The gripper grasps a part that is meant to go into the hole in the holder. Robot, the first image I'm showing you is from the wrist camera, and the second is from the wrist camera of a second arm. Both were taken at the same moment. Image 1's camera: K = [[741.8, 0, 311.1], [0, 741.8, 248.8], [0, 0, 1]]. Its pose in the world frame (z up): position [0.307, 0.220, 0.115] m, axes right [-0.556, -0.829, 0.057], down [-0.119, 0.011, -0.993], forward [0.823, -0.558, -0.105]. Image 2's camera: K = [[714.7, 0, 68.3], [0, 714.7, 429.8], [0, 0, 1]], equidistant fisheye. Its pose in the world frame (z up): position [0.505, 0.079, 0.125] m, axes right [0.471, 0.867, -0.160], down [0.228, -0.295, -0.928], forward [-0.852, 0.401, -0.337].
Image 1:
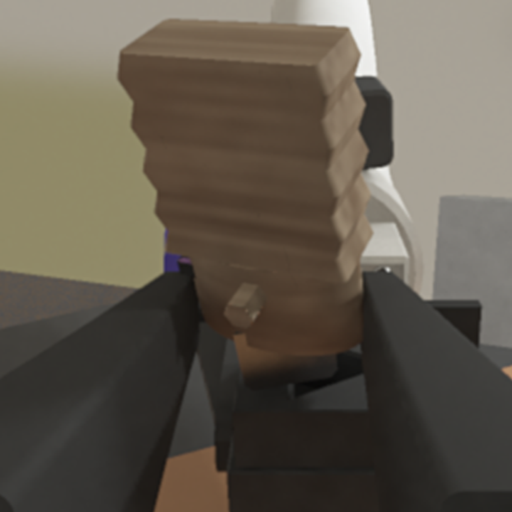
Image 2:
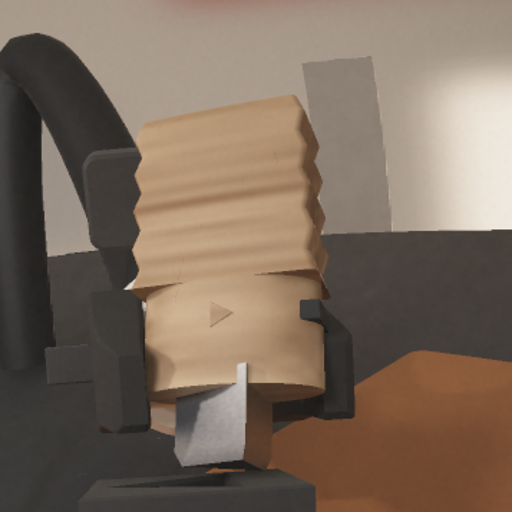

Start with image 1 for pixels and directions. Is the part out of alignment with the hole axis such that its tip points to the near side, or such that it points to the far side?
Far side

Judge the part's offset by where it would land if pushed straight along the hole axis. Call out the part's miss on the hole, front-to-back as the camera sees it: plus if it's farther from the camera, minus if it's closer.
-3.9 mm

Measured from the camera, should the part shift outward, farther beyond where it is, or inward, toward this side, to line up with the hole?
Outward

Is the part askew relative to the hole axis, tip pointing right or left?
Right

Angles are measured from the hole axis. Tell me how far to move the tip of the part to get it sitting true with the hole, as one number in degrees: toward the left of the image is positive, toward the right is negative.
6°

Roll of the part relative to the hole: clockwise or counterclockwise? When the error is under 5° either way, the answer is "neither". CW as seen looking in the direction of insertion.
Clockwise
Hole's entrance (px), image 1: [323, 363]
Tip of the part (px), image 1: [289, 367]
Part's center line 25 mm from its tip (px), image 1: [271, 263]
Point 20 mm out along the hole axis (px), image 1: [324, 272]
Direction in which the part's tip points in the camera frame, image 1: [0.10, 0.80, 0.59]
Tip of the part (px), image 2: [230, 466]
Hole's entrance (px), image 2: [192, 482]
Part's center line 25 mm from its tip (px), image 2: [231, 319]
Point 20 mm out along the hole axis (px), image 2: [183, 354]
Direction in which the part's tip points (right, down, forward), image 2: [-0.06, 0.98, -0.16]
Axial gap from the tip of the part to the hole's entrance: 1.8 mm
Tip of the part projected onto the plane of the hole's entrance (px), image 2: [230, 477]
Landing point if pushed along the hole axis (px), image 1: [289, 375]
